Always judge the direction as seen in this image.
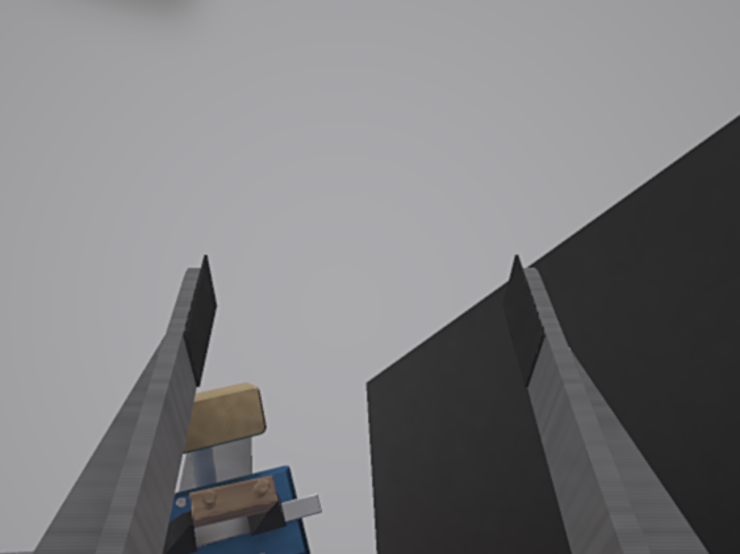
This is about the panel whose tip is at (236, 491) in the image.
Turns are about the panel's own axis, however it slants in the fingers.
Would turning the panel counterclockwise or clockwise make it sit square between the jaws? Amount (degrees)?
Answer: Counterclockwise, 2 deg
